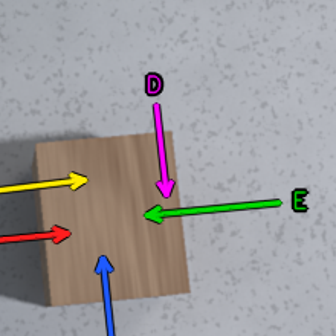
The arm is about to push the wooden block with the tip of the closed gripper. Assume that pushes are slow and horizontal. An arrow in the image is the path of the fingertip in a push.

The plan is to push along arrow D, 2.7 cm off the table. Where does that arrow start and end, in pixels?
From (156, 105) to (166, 194)

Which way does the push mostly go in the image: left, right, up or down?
down

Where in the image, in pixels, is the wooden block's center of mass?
(104, 224)

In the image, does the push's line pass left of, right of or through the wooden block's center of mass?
Right of it

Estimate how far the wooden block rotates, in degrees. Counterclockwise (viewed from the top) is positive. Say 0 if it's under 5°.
-24
